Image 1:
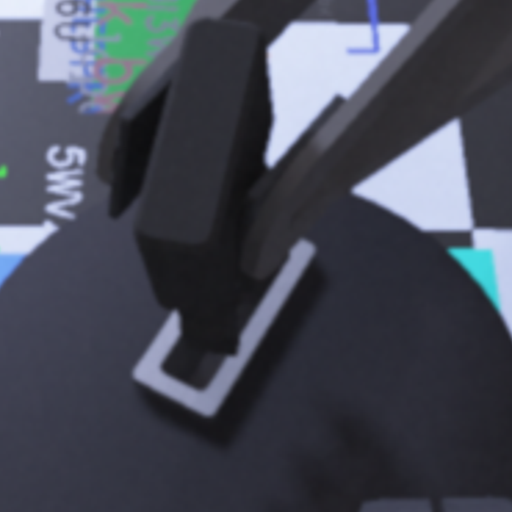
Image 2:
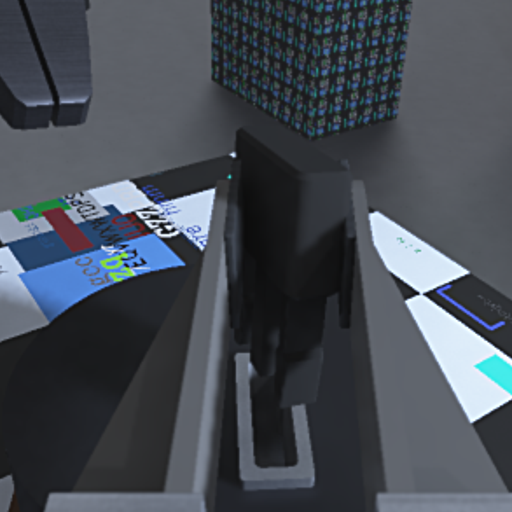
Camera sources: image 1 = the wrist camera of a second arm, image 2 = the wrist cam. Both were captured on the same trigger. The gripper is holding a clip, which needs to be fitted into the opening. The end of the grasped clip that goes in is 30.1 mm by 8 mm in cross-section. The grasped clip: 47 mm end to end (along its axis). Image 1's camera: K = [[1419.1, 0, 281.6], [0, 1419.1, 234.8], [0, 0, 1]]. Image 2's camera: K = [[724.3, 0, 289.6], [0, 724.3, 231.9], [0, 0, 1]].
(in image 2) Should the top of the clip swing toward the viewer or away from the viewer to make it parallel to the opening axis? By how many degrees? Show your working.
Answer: If it were straight, the clip would be seen about 47° from end-on
It's seen about 58° from end-on
Its top leans 58 - 47 = 11° away from the viewer, so its lower end points toward the viewer
=> Toward, 11°

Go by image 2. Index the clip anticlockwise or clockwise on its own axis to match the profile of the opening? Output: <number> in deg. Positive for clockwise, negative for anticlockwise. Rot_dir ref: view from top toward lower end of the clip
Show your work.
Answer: Across its lower end, its midline runs from (254, 370) to (290, 365)
Matched to the opening, that would run from (253, 367) to (291, 368)
So it's rolled about 16° anticlockwise
=> +16

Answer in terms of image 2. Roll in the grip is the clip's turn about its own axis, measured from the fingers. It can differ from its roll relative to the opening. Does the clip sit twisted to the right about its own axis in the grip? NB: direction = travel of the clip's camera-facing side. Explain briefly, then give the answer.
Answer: Across its lower end, its midline runs from (254, 370) to (290, 365)
Square in the fingers, that would run from (253, 366) to (291, 369)
So it's rolled about 22° to the right
=> Yes

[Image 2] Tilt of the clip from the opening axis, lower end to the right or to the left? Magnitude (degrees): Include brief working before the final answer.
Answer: Lower end at (272, 368)
30 mm back along its center line: (283, 233)
If it were straight, that would be at (277, 246)
The difference has a component of 4.8 px to the right
At about 5.32 px/mm, that's 4.8 / 5.32 = 0.9 mm
Its top leans asin(0.9 / 30) = 2° that way, so its lower end points to the left
=> Left, 2°
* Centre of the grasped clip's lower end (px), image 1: (231, 273)
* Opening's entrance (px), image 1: (227, 309)
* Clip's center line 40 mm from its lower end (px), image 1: (206, 153)
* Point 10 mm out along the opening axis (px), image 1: (229, 278)
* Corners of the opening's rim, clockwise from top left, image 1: (248, 229), (294, 251), (204, 395), (155, 370)
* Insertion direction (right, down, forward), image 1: [-0.08, 0.54, 0.84]
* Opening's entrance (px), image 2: (271, 409)
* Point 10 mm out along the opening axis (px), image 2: (273, 374)
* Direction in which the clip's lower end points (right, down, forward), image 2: [-0.08, 0.93, 0.36]
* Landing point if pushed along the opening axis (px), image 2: (270, 409)
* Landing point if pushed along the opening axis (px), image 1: (227, 310)
